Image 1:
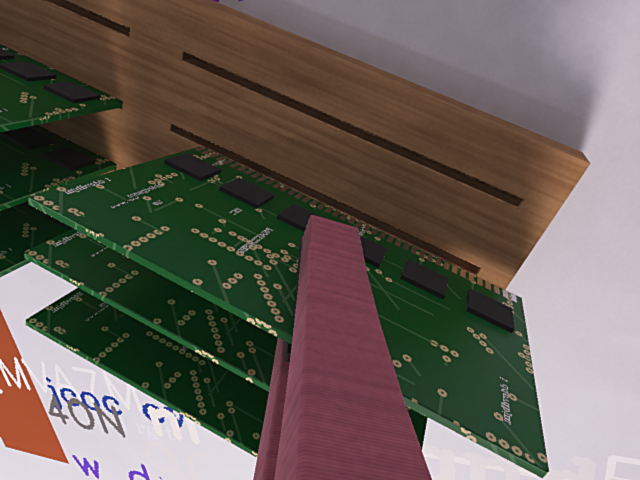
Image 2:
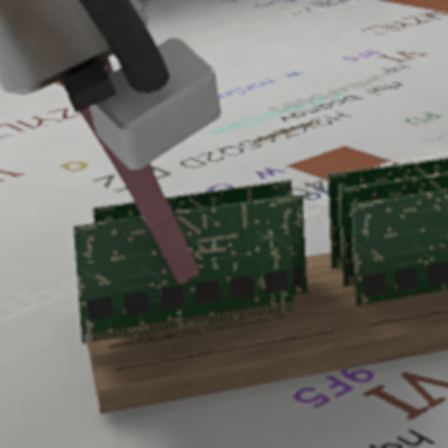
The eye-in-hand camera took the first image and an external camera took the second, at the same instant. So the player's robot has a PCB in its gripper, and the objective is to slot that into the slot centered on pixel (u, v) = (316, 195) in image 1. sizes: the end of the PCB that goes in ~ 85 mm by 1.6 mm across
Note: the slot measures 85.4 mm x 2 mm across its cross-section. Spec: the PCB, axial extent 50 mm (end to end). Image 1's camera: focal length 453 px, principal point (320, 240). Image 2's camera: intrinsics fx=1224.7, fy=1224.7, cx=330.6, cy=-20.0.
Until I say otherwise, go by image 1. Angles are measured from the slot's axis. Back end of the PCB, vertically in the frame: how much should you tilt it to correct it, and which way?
3°, down
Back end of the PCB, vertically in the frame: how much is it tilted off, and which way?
3°, up
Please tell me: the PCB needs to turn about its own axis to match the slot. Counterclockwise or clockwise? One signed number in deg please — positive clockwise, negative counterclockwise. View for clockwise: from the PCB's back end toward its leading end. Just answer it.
0
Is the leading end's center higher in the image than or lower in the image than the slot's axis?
lower
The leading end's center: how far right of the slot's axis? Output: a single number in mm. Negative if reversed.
9.8
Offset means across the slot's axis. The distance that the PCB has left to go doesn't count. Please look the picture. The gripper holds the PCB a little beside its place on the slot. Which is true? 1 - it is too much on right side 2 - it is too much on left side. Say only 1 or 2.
1
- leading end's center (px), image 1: (350, 219)
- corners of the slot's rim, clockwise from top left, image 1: (176, 126), (473, 264), (469, 271), (175, 133)
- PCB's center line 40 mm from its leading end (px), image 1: (286, 294)
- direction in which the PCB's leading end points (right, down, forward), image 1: [0.32, -0.34, 0.88]
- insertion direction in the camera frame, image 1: [0.33, -0.39, 0.86]
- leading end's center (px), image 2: (189, 325)
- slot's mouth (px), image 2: (216, 328)
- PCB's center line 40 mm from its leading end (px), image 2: (185, 233)
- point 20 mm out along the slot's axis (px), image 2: (213, 281)
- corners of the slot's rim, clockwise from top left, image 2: (113, 344), (315, 310), (316, 312), (114, 347)
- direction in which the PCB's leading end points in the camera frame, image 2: [0.02, 0.97, 0.25]
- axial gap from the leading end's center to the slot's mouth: 2.6 mm
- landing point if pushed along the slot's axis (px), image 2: (190, 331)
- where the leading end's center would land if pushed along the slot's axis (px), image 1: (353, 216)
